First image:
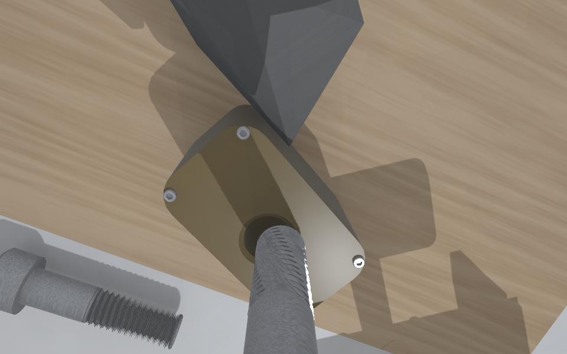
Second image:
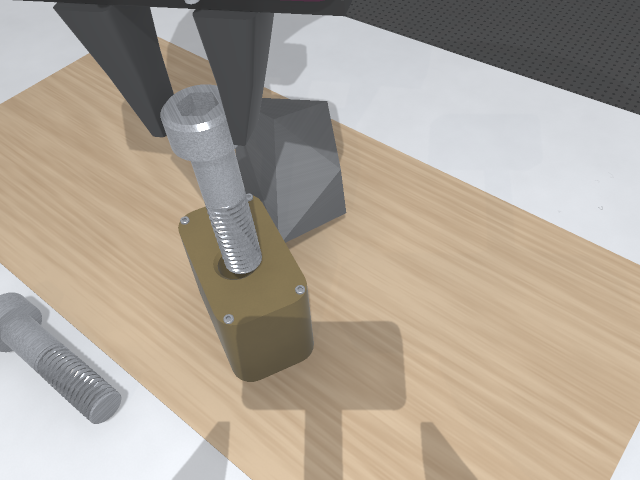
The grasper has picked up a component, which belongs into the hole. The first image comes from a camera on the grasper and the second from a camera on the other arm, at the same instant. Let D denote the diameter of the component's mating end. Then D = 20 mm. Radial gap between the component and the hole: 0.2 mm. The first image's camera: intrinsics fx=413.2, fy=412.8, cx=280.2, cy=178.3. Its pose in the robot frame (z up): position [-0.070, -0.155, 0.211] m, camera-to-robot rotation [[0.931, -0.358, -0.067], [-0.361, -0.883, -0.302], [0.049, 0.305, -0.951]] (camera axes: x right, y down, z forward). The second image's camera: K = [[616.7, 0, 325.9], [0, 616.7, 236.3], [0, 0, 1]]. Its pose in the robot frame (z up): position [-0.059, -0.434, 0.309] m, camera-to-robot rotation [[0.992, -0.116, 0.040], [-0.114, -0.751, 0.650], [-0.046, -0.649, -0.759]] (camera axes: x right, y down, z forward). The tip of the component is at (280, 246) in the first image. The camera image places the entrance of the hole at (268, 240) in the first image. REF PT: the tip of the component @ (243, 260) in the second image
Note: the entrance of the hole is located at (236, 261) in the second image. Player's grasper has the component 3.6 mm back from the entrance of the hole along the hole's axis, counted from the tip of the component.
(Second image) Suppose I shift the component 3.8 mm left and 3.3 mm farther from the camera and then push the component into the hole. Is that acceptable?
Not yet. Swing the component's back end 2 deg right and 2 deg closer to the camera, pivoting on its tip. Then make that move, and slide it straight in.
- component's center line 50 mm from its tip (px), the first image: (280, 324)
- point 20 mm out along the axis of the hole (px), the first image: (269, 265)
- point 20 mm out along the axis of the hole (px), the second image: (230, 236)
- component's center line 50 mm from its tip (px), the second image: (223, 190)
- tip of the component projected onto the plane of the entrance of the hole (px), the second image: (244, 264)
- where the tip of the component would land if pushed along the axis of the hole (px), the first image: (280, 242)
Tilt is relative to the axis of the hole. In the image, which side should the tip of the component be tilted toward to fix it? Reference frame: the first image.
Left
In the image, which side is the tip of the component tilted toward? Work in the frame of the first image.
Right
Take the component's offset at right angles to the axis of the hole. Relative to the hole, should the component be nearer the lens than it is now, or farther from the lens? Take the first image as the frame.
Nearer
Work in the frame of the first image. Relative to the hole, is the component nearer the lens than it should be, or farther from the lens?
Farther
